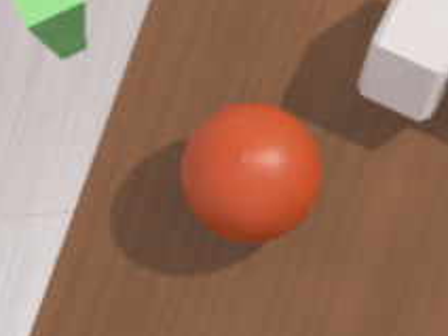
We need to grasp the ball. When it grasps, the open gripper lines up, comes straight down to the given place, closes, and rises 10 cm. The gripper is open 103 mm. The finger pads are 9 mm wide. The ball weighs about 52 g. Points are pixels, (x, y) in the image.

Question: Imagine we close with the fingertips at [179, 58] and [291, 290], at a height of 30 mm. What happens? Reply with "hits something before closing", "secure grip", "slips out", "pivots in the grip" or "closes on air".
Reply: secure grip
